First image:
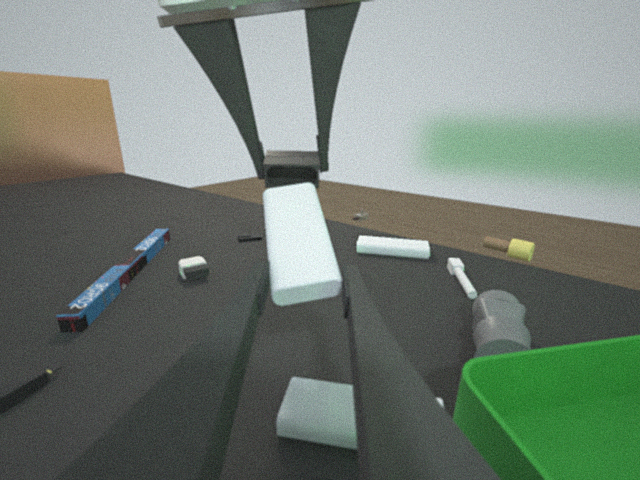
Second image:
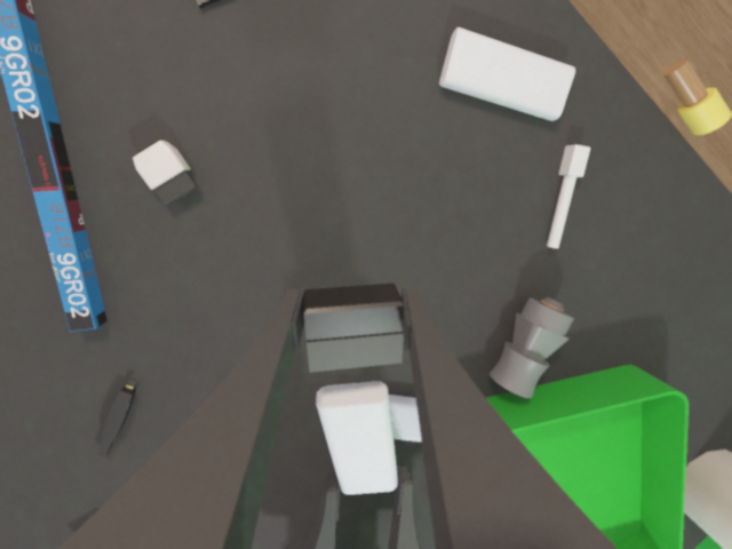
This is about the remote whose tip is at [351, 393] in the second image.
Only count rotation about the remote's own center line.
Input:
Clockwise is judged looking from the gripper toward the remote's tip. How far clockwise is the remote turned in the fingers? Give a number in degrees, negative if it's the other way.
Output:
-6
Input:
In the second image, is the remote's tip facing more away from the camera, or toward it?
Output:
Toward
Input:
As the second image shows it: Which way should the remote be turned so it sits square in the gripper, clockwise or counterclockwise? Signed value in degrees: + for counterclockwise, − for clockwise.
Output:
6
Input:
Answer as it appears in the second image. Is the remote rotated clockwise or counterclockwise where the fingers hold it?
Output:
Clockwise
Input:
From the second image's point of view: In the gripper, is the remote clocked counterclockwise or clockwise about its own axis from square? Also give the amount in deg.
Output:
Clockwise, 6°
